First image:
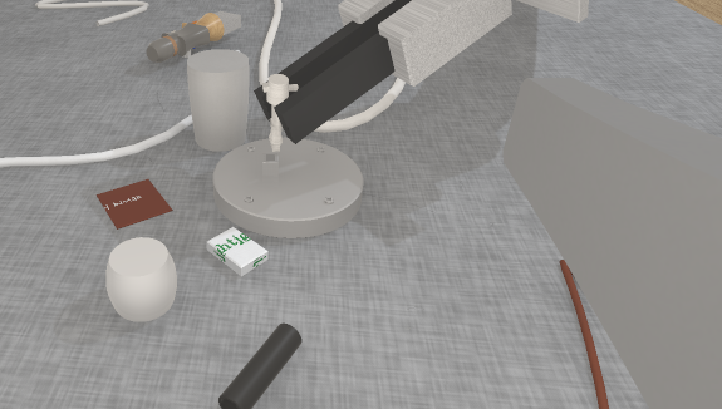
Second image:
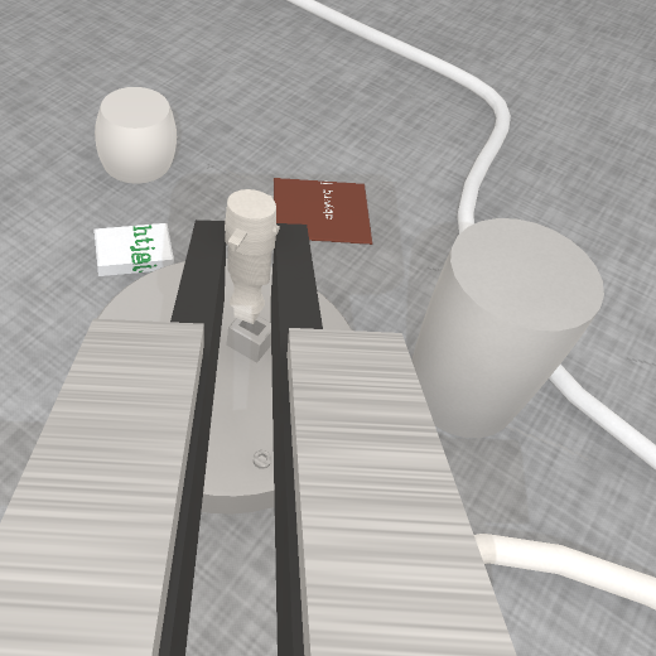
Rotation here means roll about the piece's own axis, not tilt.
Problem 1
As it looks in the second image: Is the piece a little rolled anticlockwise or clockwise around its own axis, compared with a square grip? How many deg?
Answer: 23° clockwise

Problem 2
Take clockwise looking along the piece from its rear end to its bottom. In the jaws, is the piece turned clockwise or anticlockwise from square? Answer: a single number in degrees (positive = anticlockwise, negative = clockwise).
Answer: -23
